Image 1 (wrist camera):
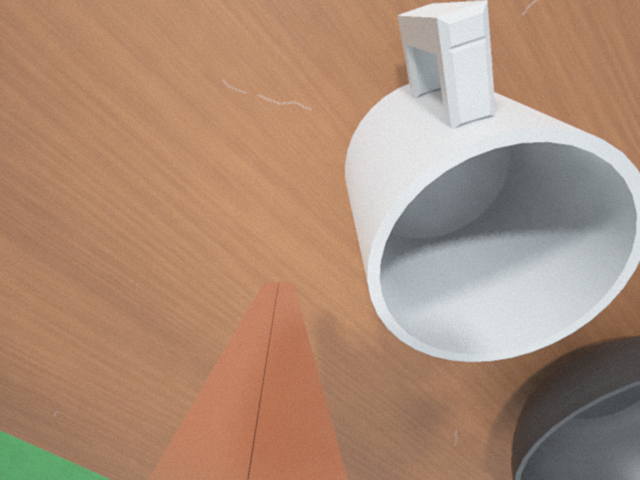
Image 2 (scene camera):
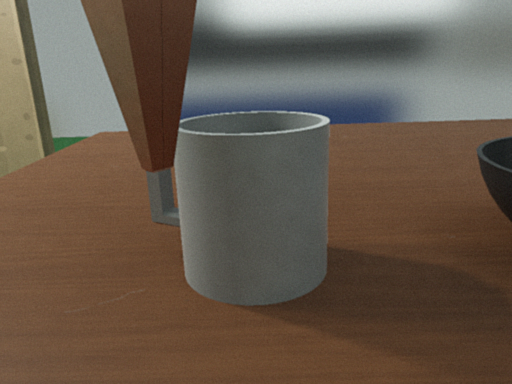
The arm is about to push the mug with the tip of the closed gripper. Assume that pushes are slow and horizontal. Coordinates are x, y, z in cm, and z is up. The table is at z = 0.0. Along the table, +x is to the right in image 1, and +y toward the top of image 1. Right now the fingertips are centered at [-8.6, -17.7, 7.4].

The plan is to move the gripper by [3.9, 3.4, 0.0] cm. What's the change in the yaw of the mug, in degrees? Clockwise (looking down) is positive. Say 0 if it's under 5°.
17

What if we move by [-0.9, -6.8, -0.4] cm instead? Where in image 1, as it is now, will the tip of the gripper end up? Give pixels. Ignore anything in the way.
[266, 412]

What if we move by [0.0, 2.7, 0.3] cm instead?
[273, 221]

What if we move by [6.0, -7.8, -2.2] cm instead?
[415, 388]

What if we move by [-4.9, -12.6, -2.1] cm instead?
[203, 455]

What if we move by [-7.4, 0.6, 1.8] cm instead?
[5, 317]

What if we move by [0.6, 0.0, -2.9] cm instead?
[300, 244]

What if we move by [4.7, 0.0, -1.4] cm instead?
[410, 263]
